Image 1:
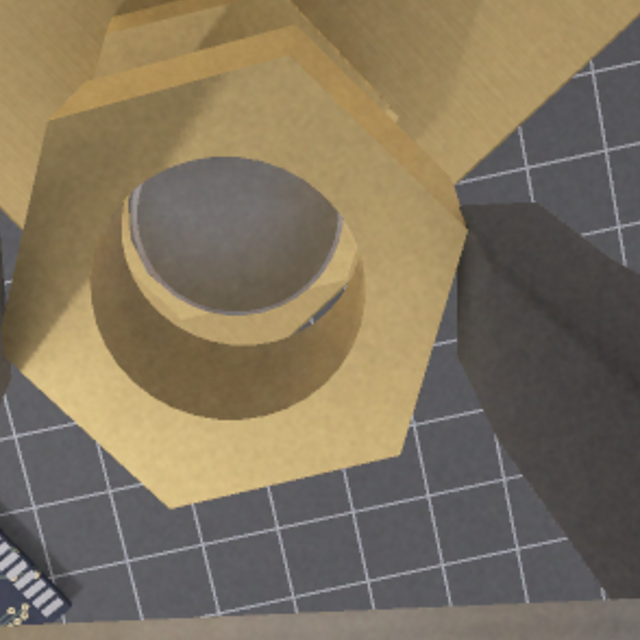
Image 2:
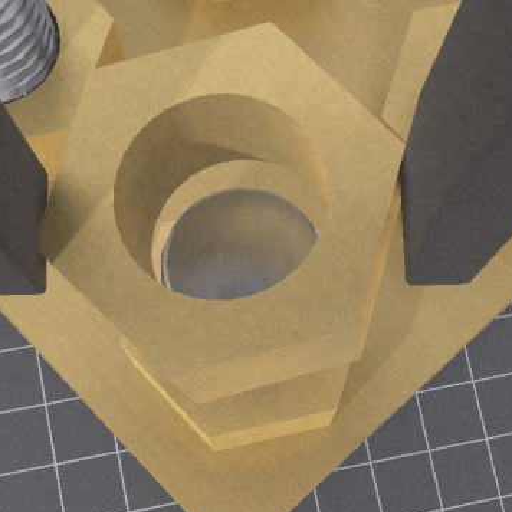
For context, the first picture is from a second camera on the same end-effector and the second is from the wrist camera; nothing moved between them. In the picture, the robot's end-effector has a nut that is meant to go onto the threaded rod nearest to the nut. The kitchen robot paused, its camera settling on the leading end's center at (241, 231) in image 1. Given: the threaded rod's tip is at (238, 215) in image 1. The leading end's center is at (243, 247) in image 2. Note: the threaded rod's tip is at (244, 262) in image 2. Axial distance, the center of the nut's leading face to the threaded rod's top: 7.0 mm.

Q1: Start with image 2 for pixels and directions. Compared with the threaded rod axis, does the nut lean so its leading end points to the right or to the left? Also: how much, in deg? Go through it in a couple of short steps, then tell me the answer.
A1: Leading end at (243, 247)
20 mm back along its center line: (221, 196)
If it were straight, that would be at (239, 193)
The difference has a component of 18.1 px to the left
At about 8.69 px/mm, that's 18.1 / 8.69 = 2.1 mm
Its rear end leans asin(2.1 / 20) = 6° that way, so its leading end points to the right
Answer: 6 degrees right
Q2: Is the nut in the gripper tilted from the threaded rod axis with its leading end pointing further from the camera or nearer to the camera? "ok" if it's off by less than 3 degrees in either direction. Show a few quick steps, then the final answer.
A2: If it were straight, the nut would be seen about 18° from end-on
It's seen about 18° from end-on
Its rear end leans 18 - 18 = 0°
Answer: ok
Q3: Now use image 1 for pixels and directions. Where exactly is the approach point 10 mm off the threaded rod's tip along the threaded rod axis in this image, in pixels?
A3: (241, 238)
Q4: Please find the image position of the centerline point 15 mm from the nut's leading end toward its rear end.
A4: (231, 273)
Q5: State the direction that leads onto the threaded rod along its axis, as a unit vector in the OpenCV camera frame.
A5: [-0.03, -0.21, 0.98]
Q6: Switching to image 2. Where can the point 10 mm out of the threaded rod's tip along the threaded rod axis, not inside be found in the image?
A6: (242, 240)
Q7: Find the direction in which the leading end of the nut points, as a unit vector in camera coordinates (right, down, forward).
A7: [0.02, 0.16, 0.99]
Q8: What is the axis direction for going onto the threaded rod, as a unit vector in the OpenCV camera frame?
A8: [-0.09, 0.18, 0.98]
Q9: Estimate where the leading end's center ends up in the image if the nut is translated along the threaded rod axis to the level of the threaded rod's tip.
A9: (244, 262)
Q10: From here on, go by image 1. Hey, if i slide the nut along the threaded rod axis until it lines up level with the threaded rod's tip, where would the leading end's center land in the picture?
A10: (238, 215)
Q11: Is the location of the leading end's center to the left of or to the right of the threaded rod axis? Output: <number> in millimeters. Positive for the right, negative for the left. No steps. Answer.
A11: 0.0
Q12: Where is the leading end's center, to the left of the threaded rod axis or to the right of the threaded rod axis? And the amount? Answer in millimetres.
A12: 0.0 mm
